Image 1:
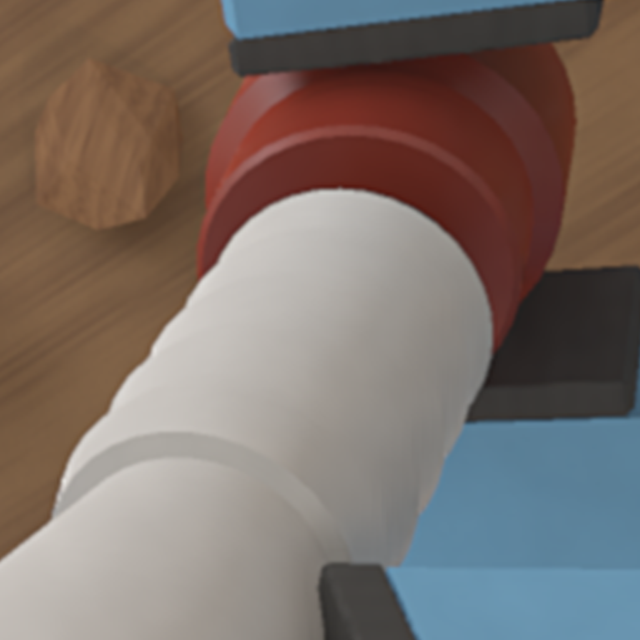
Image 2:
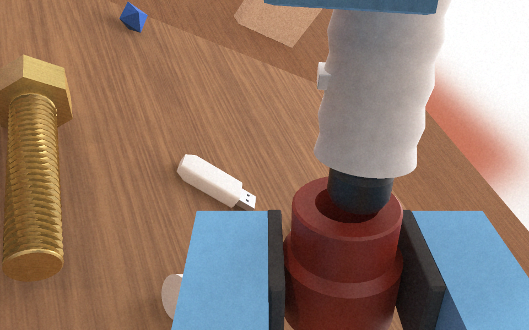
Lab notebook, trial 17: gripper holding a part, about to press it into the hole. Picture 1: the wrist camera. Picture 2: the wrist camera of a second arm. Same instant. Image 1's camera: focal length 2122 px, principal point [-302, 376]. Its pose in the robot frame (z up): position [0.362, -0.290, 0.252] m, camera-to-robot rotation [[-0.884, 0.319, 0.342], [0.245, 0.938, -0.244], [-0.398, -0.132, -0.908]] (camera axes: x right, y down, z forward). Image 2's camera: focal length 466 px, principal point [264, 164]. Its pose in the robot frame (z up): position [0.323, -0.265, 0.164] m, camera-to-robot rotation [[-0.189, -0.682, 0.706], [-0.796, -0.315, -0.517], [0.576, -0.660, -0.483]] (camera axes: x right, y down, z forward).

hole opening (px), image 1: [353, 274]
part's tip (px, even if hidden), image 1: [379, 269]
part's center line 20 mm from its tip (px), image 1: [285, 430]
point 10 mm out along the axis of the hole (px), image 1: [325, 357]
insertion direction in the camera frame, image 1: [0.39, -0.47, 0.79]
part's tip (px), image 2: [356, 200]
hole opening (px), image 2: [347, 203]
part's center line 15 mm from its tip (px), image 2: [372, 108]
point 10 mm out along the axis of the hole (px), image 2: [353, 148]
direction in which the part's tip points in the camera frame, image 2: [-0.06, 0.89, 0.44]
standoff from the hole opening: 2 mm
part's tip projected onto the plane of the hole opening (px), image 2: [355, 210]
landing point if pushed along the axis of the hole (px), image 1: [384, 254]

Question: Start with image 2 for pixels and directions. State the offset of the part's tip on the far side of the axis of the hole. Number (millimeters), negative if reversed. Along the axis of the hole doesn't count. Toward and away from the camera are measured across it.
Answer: -2

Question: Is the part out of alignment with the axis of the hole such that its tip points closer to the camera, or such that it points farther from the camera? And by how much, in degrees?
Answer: 5° closer

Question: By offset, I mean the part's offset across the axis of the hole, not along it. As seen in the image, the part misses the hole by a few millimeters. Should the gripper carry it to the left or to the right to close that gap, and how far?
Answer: To the left, 1 mm

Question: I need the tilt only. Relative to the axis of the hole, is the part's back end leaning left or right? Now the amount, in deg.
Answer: 2° right

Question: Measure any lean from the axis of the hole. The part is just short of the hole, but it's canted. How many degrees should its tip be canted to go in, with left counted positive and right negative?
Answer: -2°

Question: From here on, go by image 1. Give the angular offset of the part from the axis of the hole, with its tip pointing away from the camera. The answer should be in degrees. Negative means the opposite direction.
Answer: 1

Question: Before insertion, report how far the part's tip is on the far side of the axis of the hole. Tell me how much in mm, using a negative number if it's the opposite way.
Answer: -2
